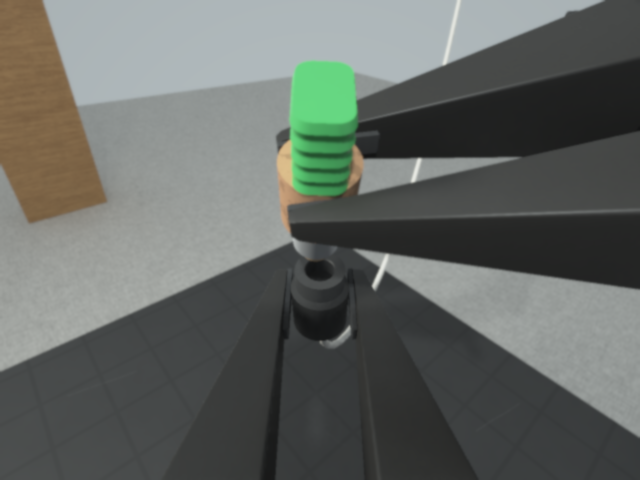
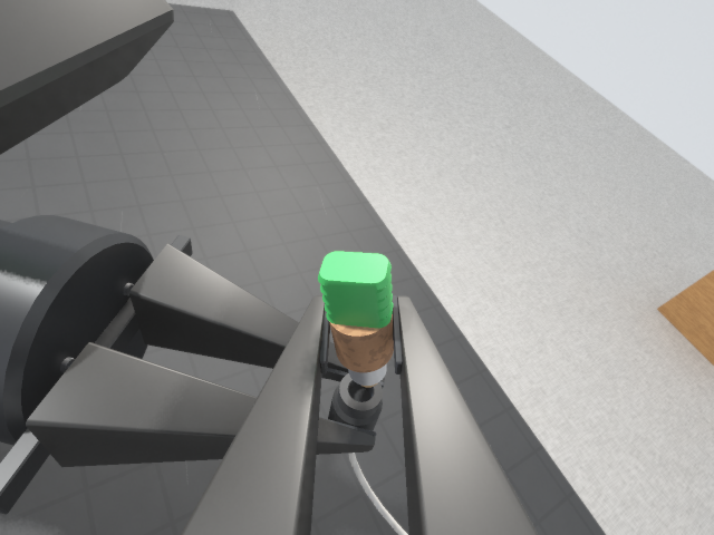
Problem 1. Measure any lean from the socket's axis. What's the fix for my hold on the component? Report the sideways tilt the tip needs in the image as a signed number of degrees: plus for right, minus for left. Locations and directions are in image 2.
-13°
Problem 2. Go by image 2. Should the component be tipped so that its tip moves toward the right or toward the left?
Its tip should move toward the left.
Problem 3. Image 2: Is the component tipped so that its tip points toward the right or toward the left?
Its tip points toward the right.
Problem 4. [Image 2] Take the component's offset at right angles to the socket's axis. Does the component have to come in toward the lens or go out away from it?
in
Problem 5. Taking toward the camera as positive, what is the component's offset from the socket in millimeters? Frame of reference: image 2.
-1.4 mm
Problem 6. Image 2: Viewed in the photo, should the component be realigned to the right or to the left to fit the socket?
Left
